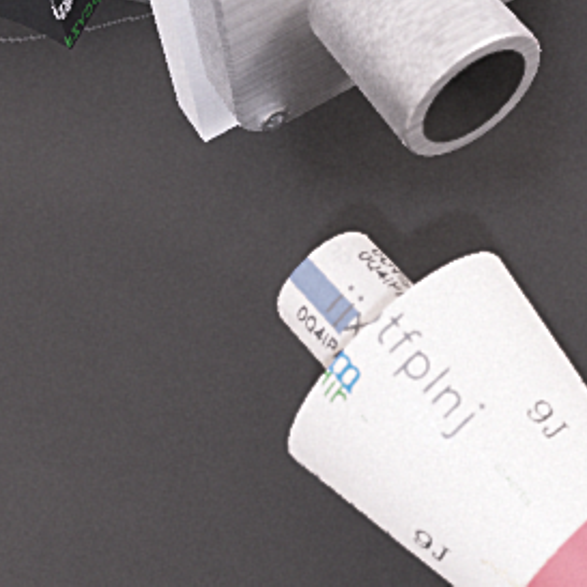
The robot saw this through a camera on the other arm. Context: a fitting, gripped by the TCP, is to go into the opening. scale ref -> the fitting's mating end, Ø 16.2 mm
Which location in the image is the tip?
[321, 273]

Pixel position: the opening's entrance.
[474, 97]

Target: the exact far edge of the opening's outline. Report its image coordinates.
[487, 121]

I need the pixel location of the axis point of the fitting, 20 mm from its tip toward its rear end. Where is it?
[417, 377]

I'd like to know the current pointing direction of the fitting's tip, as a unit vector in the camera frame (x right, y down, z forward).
[-0.65, -0.61, 0.45]

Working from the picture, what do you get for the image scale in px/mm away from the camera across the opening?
3.1

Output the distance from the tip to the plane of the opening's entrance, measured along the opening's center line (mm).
7.9

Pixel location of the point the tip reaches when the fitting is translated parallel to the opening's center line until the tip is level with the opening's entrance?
[292, 232]

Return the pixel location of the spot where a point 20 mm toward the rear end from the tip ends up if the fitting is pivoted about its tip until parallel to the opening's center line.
[402, 388]

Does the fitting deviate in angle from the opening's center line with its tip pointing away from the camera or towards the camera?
towards

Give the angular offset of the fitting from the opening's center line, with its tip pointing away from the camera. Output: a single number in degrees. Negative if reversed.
-3

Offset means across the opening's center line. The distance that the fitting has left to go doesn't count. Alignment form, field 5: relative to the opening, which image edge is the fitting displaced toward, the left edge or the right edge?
Left edge

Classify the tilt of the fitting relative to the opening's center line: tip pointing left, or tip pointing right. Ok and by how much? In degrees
7° left
